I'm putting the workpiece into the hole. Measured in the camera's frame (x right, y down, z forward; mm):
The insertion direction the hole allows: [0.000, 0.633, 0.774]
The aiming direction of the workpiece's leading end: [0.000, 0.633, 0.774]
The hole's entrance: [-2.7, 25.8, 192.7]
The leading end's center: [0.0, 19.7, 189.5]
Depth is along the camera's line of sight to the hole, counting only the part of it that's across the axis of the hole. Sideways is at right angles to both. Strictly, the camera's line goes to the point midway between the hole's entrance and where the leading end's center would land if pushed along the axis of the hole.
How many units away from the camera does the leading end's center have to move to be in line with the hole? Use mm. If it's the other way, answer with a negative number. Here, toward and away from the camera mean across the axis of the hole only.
-3

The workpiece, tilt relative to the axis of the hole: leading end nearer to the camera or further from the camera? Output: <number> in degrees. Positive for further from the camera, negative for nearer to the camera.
0

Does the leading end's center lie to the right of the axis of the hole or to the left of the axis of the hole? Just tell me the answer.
right
